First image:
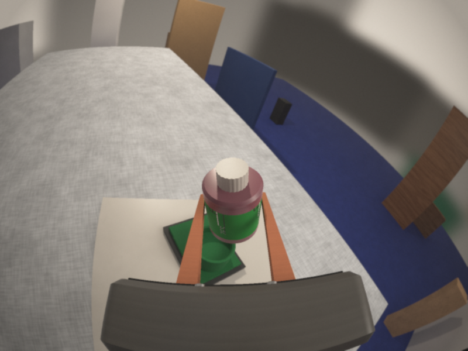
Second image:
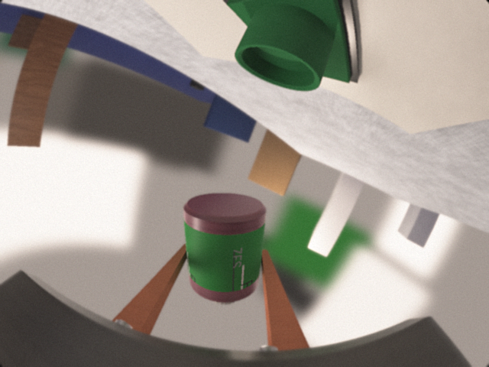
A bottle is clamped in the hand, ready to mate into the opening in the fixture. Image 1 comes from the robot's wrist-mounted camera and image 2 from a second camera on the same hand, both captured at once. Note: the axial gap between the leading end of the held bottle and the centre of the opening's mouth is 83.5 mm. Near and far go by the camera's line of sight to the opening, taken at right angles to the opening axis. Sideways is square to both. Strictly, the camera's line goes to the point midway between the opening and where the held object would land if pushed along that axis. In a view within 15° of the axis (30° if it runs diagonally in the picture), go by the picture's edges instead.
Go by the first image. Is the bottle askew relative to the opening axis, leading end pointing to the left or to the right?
Right
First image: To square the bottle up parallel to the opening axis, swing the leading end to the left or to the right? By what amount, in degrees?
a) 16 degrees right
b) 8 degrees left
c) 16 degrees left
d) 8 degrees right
c
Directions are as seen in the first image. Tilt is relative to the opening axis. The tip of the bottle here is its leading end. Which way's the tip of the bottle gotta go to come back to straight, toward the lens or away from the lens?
Toward
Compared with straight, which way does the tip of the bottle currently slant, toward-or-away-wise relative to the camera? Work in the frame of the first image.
Away from the camera
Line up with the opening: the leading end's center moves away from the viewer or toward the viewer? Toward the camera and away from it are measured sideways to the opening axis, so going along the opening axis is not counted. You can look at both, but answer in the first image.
Away
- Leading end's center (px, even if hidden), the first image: [233, 223]
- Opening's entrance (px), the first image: [214, 242]
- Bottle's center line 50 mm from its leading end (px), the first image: [232, 182]
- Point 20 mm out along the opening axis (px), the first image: [217, 235]
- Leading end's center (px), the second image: [225, 202]
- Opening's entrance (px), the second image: [276, 70]
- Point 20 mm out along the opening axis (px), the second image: [265, 97]
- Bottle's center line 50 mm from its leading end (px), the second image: [224, 278]
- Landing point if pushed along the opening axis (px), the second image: [282, 54]
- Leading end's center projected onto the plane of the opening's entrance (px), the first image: [213, 259]
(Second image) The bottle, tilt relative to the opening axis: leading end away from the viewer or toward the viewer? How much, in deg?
Away, 1 degree
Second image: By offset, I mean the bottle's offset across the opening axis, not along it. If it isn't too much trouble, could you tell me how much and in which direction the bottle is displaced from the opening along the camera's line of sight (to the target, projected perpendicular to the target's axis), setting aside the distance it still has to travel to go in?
24.3 mm toward the camera
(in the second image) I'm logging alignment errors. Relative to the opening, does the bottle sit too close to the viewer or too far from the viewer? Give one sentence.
It sits too close to the viewer.
